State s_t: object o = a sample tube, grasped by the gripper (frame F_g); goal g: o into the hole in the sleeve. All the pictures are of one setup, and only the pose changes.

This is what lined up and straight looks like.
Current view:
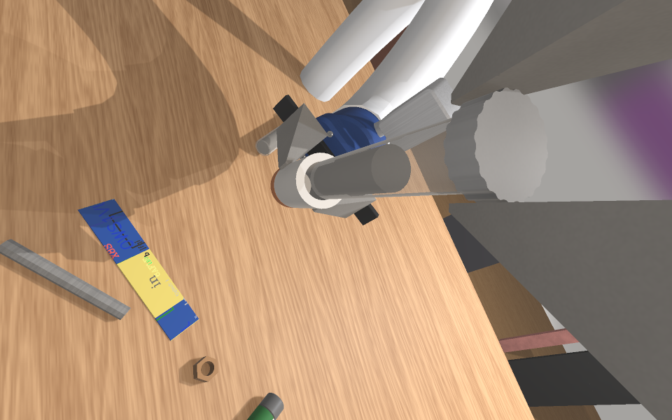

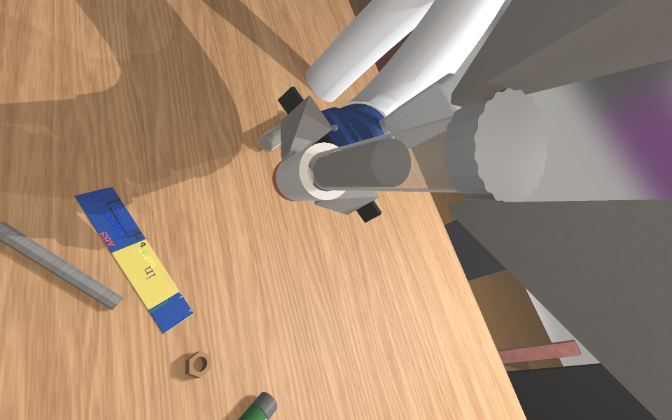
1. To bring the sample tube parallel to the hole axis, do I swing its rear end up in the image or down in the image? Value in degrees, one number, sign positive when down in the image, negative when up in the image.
-3
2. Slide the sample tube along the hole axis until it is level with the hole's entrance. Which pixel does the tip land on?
[326, 171]
